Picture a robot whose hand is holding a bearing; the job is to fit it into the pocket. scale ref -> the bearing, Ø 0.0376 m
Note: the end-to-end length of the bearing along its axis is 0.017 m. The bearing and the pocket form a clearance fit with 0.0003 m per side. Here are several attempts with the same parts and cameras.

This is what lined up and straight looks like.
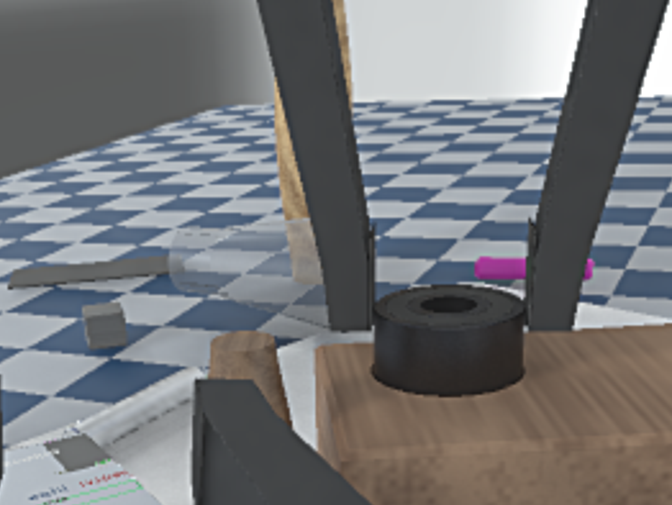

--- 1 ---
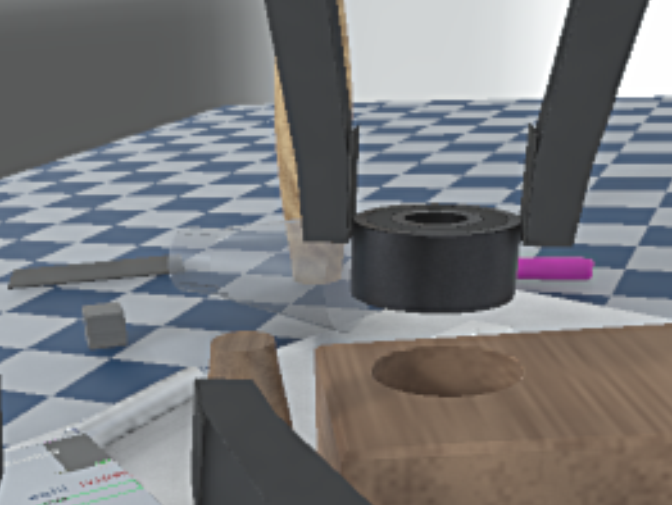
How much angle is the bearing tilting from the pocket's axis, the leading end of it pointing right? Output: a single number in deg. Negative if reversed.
-2.4
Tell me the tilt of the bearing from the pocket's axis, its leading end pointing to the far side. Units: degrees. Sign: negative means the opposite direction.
-1.7
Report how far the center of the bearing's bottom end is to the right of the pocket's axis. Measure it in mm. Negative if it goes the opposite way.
-4.2
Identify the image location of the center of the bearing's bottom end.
(431, 291)
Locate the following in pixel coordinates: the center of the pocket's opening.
(446, 368)

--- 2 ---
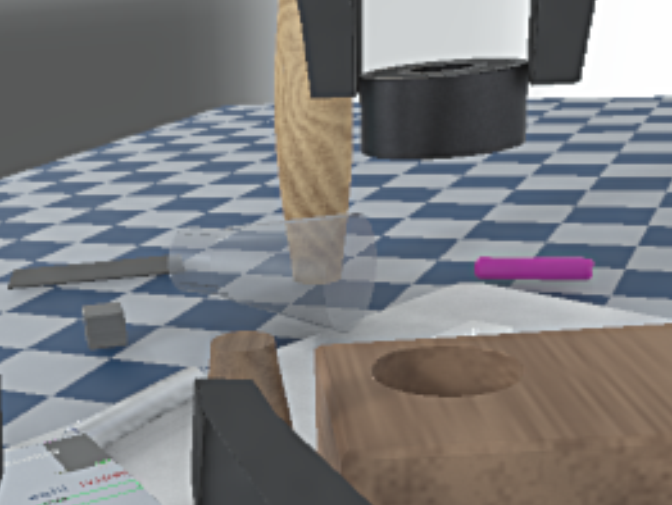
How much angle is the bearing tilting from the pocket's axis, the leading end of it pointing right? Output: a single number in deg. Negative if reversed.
+1.3
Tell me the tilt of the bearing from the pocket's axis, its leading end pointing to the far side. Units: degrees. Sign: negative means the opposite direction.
-0.1
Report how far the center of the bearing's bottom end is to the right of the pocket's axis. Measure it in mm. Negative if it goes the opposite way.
-2.7
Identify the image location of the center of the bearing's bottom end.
(442, 145)
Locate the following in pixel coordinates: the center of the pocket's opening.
(446, 368)

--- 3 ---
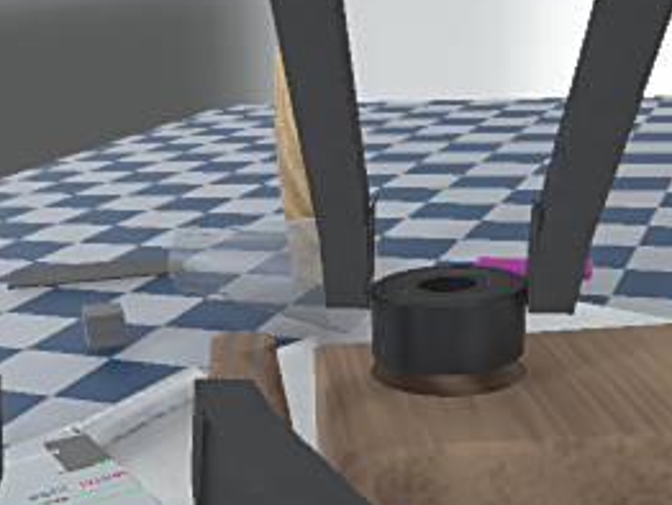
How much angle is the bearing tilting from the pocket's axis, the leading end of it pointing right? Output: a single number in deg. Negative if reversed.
+1.9
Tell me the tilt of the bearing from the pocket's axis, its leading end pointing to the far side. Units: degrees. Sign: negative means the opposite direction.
-0.3
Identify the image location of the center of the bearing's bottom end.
(447, 349)
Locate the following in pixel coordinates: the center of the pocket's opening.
(446, 368)
